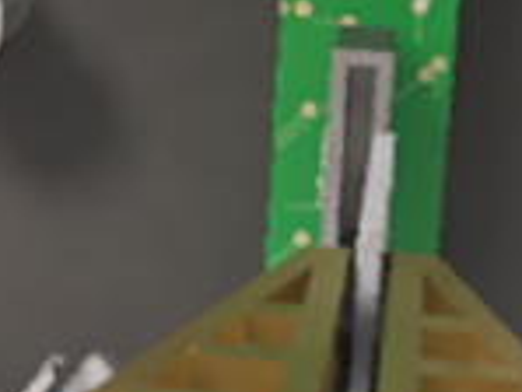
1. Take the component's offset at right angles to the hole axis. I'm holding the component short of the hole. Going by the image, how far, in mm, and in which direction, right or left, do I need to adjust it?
4 mm, left
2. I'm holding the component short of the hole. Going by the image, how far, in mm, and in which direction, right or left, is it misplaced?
4 mm, right
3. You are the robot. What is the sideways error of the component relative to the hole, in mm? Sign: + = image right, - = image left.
+4 mm
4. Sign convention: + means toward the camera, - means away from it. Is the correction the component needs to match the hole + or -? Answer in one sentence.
The correction is +.
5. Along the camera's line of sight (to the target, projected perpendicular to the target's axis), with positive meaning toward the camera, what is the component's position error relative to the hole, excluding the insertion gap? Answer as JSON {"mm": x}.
{"mm": -2}
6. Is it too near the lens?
No
